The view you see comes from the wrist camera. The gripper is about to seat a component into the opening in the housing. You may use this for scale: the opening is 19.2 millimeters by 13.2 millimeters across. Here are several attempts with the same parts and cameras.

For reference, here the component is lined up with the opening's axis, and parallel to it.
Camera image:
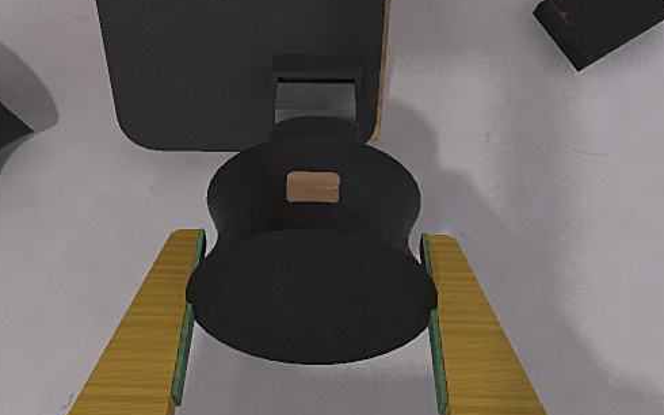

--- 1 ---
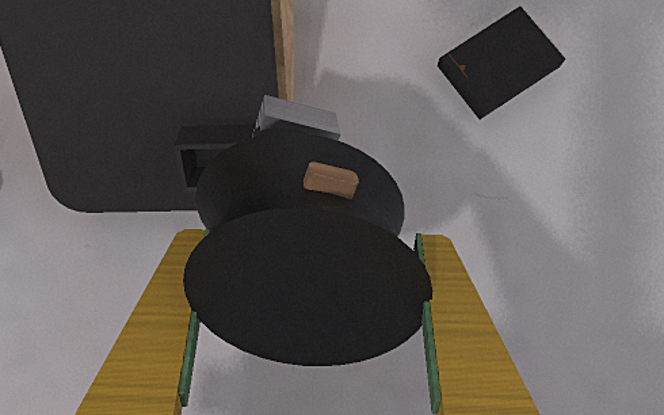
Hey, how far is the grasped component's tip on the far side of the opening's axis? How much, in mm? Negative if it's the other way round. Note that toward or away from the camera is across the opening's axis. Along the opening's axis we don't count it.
-21
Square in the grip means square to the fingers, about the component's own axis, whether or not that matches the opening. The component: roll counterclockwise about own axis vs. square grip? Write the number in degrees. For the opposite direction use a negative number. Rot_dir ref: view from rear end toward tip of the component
-17
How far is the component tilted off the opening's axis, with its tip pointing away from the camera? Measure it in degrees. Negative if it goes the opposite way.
+8
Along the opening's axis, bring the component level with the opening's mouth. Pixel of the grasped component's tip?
x=293, y=114

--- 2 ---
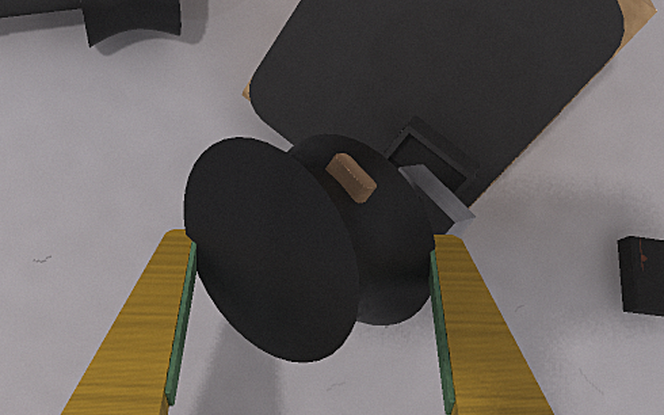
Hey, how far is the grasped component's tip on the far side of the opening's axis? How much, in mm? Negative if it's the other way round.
+2
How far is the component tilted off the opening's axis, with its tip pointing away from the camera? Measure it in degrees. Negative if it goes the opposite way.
+8
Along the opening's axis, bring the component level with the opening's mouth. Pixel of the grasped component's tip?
x=443, y=189

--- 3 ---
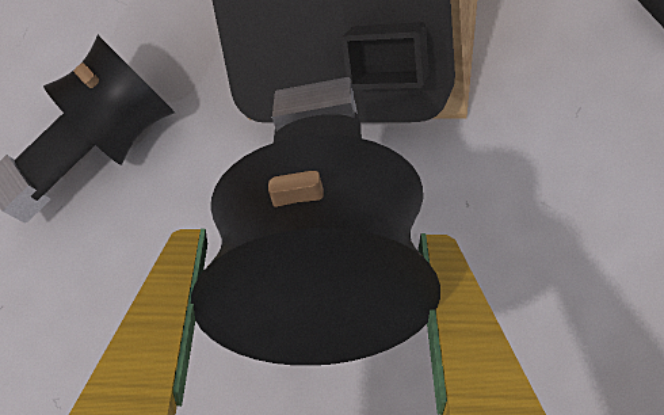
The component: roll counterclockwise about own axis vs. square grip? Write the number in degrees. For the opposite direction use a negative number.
+13
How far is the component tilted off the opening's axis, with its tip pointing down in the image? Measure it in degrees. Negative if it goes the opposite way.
-7
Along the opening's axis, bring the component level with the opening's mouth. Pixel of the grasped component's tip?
x=352, y=61

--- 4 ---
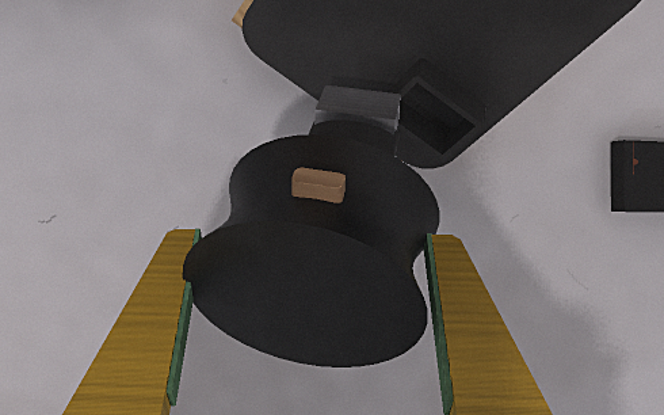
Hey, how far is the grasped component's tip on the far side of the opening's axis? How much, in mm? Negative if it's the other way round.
-3
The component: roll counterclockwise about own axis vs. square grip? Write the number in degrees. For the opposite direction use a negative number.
-1
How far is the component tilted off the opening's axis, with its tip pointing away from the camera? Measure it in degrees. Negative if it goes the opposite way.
+5
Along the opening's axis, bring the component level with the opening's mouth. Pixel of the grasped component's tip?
x=369, y=90

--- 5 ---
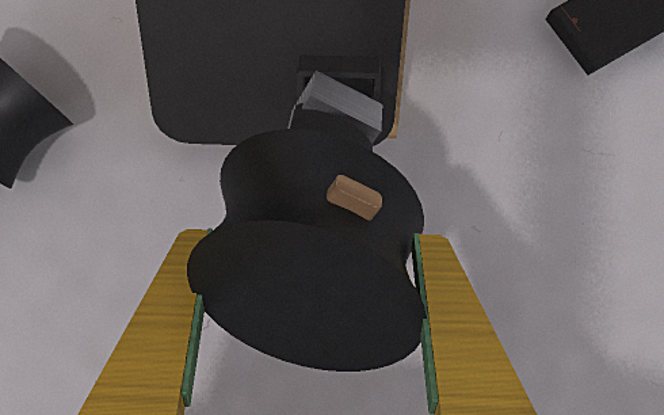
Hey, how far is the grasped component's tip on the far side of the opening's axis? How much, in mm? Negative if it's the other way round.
-6
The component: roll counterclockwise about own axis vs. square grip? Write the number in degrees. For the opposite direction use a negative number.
-27
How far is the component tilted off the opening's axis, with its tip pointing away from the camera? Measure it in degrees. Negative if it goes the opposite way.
0
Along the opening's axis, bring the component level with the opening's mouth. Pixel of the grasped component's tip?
x=338, y=78
